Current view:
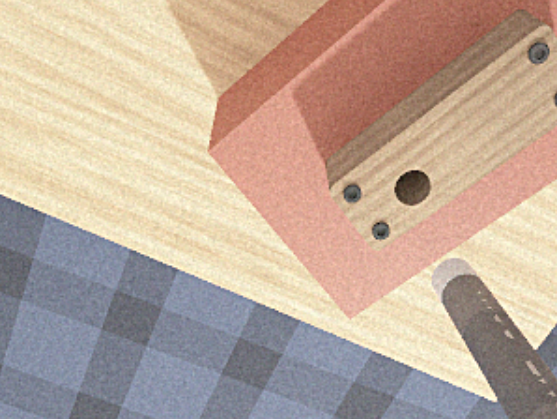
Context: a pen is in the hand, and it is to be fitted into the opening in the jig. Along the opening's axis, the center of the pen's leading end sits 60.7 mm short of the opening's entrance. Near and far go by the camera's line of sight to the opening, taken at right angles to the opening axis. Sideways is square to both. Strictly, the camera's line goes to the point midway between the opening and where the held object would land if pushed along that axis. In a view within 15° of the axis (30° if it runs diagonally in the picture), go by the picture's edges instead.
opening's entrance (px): (412, 188)
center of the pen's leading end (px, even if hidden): (451, 277)
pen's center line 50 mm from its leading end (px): (512, 368)
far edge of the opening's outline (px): (419, 203)
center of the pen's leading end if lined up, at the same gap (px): (451, 280)
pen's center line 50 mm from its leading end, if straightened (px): (503, 399)
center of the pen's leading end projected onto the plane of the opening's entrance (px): (413, 184)
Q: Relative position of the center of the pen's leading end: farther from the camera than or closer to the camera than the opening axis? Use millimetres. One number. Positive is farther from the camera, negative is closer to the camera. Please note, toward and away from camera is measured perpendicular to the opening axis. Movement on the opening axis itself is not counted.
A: -0.8
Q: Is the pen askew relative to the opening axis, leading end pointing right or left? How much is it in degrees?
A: left, 4°
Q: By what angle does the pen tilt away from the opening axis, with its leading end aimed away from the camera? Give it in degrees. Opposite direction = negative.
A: 6
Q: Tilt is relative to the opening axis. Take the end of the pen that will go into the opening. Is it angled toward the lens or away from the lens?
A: Away from the lens
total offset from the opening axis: 0.9 mm
